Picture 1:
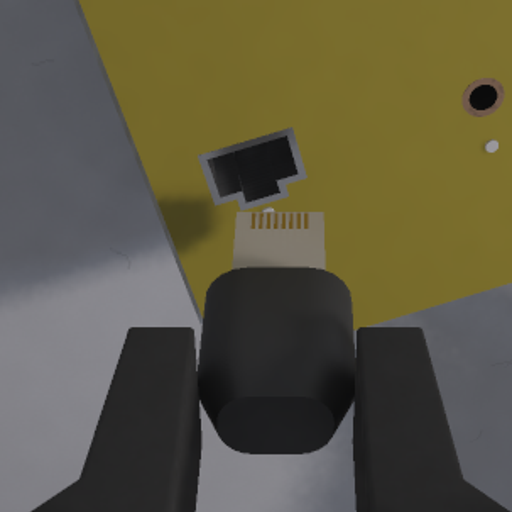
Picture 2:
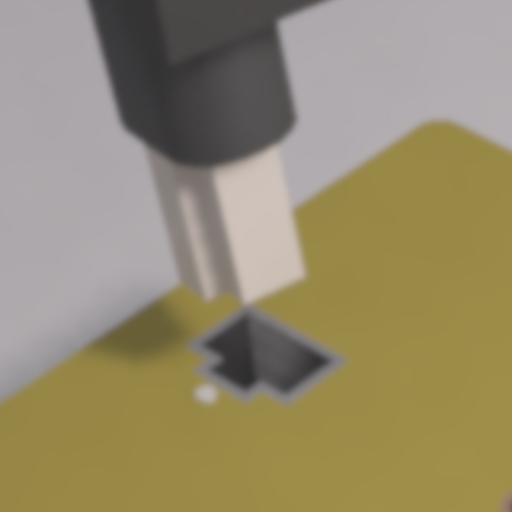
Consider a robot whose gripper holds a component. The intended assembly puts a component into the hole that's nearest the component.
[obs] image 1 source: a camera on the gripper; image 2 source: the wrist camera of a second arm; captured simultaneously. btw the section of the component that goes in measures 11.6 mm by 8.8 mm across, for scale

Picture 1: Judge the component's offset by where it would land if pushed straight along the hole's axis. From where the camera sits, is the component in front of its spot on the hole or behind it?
behind
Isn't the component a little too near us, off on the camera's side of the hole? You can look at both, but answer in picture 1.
No
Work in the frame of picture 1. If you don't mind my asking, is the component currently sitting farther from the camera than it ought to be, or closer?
farther
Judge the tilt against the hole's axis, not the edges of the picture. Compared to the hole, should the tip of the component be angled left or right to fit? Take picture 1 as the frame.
Left.
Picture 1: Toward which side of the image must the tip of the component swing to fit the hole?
Left
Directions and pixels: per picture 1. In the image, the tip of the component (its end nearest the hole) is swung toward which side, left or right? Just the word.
right
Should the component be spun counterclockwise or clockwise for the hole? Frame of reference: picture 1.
Counterclockwise
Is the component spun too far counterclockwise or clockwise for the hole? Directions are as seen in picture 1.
Clockwise
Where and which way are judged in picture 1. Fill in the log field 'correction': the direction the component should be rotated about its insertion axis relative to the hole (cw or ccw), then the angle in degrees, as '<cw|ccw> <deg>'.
ccw 14
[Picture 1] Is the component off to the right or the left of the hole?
It's off to the right.
